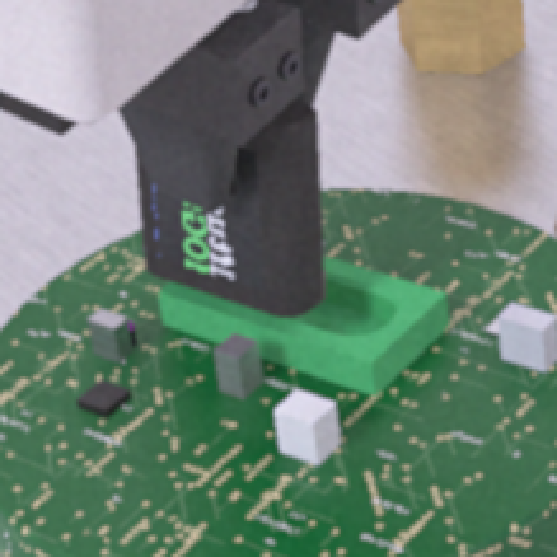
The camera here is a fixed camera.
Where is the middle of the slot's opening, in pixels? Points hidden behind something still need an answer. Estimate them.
[300, 292]
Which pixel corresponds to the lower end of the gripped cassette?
[234, 283]
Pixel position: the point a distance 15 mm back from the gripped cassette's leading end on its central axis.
[229, 209]
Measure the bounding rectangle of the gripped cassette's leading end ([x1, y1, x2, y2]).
[150, 251, 320, 316]
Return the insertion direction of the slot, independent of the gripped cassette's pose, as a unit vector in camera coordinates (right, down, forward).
[0.08, 0.85, 0.52]
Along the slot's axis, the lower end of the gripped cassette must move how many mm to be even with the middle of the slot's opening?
3 mm
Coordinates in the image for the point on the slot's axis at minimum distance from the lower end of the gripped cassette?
[299, 280]
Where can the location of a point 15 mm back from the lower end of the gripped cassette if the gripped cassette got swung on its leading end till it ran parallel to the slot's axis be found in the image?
[223, 213]
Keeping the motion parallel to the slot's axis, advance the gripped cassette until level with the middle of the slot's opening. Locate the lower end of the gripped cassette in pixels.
[235, 295]
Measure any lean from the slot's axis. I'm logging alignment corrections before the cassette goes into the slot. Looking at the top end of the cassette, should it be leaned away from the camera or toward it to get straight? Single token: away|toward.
toward
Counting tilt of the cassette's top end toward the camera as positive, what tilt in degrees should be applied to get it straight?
4°
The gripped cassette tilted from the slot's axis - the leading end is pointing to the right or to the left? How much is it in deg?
left, 4 deg
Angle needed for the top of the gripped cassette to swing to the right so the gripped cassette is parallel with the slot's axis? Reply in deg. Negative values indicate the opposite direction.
-4
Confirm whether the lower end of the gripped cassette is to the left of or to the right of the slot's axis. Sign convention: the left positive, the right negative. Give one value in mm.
12
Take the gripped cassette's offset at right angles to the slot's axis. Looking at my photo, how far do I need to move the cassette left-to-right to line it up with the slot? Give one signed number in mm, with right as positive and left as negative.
+12 mm
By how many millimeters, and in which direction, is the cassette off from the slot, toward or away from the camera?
2 mm away from the camera
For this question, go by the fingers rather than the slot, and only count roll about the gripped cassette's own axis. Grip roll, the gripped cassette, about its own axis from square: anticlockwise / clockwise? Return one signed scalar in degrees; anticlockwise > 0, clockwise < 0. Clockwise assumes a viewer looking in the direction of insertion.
0
